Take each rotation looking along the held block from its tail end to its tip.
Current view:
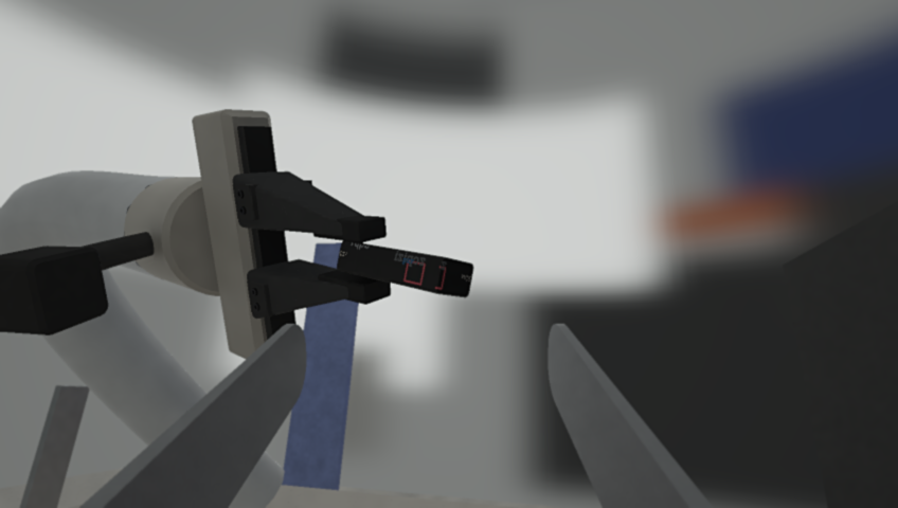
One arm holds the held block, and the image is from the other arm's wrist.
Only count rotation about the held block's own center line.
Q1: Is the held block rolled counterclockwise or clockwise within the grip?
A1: Counterclockwise

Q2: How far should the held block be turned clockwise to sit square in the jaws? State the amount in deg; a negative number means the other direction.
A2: +19.9
